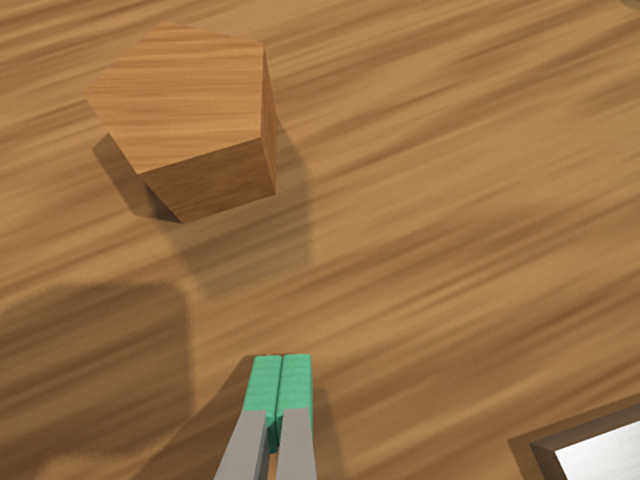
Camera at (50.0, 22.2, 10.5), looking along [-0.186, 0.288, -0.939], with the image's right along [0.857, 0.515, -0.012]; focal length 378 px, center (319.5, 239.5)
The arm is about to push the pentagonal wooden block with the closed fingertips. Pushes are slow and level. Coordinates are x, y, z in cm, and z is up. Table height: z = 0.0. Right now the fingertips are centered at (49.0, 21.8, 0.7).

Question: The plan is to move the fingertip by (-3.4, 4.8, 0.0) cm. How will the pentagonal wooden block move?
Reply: It slides, and turns counterclockwise by about 15° (seen from above).
